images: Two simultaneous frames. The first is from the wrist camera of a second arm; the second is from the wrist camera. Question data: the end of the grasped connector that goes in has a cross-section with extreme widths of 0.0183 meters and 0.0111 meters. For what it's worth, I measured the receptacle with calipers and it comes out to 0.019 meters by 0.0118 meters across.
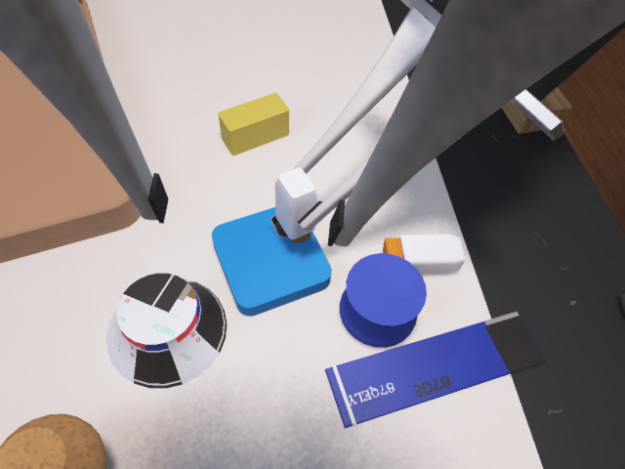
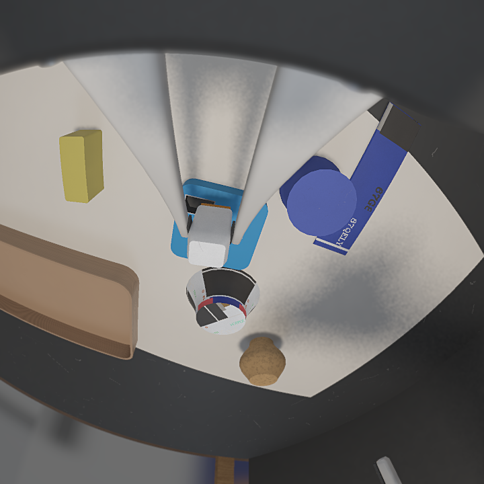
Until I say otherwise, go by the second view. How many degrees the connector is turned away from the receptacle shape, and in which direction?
6° counterclockwise

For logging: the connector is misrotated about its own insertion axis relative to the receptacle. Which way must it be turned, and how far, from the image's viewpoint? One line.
clockwise 6 degrees

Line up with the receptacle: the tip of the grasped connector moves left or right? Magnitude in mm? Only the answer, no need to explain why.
left, 11 mm

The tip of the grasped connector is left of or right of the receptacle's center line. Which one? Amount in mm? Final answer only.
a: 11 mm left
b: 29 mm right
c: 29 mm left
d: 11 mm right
d
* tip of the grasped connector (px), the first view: (295, 231)
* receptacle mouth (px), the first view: (284, 224)
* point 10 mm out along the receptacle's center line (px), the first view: (284, 215)
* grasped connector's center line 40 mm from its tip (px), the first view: (296, 189)
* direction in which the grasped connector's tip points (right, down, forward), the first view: [-0.05, 0.55, 0.84]
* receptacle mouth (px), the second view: (198, 206)
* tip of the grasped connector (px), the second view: (215, 212)
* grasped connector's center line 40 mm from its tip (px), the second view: (207, 248)
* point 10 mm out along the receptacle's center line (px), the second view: (196, 213)
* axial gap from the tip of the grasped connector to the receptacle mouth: 7 mm
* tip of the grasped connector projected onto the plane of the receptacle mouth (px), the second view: (216, 207)
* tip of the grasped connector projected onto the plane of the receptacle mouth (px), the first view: (294, 237)
